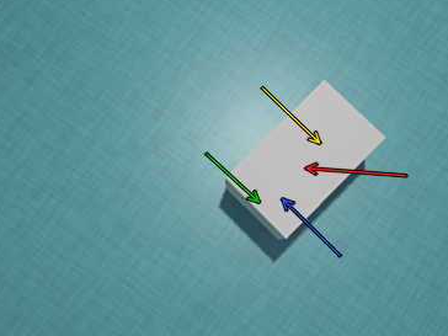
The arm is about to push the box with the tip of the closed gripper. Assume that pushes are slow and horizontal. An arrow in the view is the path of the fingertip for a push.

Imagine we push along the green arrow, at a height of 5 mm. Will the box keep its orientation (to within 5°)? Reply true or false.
false
